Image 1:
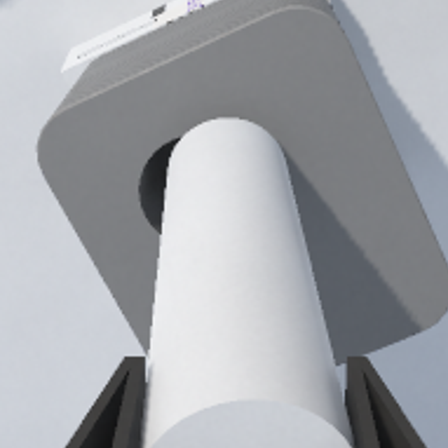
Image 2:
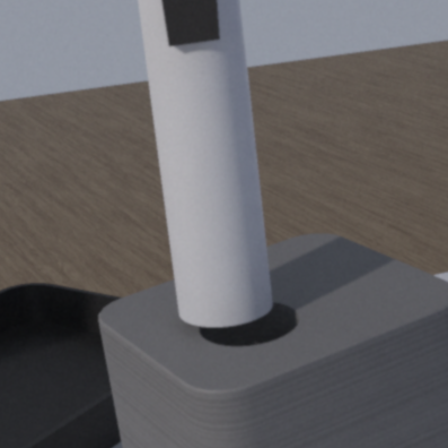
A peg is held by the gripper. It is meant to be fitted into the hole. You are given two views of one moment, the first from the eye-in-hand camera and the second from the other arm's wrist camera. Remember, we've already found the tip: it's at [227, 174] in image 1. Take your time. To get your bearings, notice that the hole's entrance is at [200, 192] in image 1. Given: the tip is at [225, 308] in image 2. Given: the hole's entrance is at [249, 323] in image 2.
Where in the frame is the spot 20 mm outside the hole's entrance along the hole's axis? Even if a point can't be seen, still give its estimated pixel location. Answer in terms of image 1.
[195, 230]

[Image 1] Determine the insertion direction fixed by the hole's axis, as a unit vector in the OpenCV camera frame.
[0.00, -0.30, 0.96]

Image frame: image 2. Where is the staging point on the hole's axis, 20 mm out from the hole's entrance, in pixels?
[239, 256]

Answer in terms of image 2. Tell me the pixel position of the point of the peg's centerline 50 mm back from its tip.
[204, 135]

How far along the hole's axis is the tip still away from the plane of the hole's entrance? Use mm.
2.8 mm

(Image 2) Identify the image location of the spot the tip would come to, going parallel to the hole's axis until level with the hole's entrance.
[227, 317]

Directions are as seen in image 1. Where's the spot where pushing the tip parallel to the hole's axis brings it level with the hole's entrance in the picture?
[227, 169]

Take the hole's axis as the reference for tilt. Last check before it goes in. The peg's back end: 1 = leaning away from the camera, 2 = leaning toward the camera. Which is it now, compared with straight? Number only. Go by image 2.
1

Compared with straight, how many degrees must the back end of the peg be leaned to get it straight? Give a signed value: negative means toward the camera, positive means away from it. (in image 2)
-3°

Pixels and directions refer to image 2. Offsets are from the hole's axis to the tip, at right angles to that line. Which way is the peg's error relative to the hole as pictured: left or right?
Left

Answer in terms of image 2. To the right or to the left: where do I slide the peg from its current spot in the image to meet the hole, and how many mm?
To the right, 5.8 mm

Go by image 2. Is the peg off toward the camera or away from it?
away

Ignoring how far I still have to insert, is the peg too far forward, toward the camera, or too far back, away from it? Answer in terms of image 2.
It's too far back.

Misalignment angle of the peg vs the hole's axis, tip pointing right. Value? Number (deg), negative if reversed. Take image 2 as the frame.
-2

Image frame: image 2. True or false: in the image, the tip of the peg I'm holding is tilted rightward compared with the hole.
False

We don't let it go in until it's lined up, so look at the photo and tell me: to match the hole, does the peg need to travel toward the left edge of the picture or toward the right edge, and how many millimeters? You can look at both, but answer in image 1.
Toward the left edge, 5.5 mm

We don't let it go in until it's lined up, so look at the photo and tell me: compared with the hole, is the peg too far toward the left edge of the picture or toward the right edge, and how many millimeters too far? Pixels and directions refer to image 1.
Toward the right edge, 5.5 mm

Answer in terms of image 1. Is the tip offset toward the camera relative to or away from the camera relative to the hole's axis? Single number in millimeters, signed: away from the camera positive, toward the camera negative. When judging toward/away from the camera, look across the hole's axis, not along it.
-6.1

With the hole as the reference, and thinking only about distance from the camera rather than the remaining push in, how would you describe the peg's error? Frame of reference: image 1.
Closer to the camera than the target
